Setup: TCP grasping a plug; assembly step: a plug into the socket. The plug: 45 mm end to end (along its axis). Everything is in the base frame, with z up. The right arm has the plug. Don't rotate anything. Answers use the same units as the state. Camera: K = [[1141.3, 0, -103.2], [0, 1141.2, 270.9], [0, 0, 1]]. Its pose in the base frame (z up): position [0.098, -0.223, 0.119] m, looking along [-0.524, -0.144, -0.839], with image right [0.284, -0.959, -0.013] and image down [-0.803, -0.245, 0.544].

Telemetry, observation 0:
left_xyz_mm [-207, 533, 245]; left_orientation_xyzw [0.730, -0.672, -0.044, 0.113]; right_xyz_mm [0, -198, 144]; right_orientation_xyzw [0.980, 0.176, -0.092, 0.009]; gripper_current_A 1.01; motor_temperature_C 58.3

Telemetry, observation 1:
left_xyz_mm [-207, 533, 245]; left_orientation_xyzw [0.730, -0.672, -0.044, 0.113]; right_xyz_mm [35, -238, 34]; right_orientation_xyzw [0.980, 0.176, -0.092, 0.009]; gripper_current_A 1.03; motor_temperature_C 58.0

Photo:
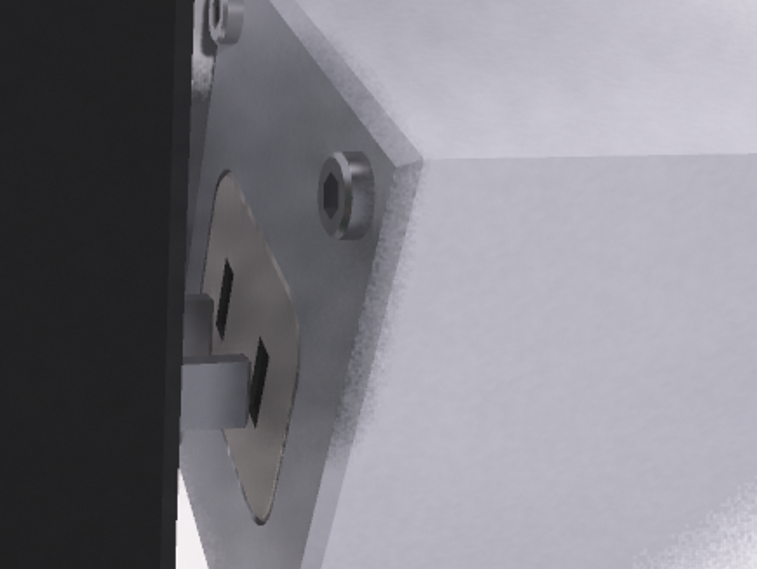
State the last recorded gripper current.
1.03 A
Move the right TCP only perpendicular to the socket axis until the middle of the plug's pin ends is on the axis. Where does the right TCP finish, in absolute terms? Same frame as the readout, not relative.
[35, -238, 31]
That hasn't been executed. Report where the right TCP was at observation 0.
[0, -198, 144]
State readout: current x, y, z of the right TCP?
[35, -238, 34]
